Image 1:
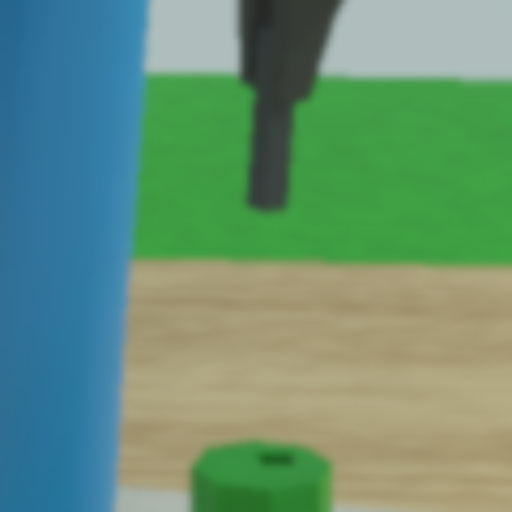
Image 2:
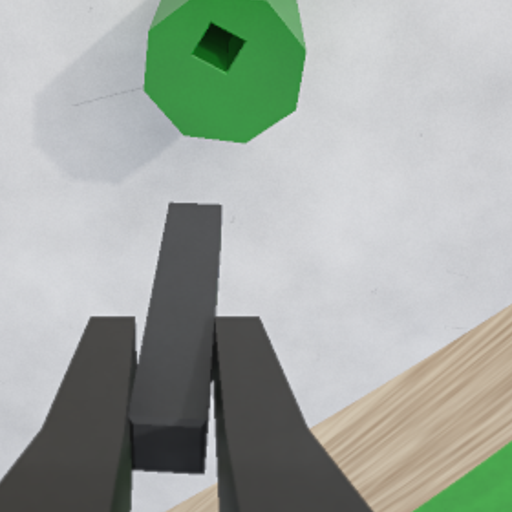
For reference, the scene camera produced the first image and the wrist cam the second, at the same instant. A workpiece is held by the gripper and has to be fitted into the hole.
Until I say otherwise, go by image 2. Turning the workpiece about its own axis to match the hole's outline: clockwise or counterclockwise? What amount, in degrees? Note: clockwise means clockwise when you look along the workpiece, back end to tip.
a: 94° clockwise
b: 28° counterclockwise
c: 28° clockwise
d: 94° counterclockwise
c

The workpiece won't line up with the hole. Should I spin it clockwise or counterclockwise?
Spin it 28° clockwise.

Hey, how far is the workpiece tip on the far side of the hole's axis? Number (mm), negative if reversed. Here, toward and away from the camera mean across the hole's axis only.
5.0

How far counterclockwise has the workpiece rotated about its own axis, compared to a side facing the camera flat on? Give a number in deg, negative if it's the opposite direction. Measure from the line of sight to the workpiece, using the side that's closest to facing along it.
6

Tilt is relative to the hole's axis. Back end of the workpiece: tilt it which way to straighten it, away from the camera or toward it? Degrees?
Away from the camera, 3°

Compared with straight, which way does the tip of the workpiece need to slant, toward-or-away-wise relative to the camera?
Toward the camera
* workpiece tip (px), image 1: x=266, y=209
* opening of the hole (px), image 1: x=275, y=459
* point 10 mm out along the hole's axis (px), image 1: x=276, y=427
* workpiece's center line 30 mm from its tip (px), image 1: x=273, y=108
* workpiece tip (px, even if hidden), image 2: x=195, y=225
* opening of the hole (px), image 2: x=218, y=48
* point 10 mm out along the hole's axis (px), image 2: x=217, y=61
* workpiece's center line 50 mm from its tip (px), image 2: x=169, y=426
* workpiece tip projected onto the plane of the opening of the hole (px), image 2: x=215, y=66
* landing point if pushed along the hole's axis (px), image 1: x=260, y=461

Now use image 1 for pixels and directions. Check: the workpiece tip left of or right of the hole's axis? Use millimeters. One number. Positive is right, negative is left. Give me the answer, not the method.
-4.5

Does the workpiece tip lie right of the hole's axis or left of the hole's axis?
left
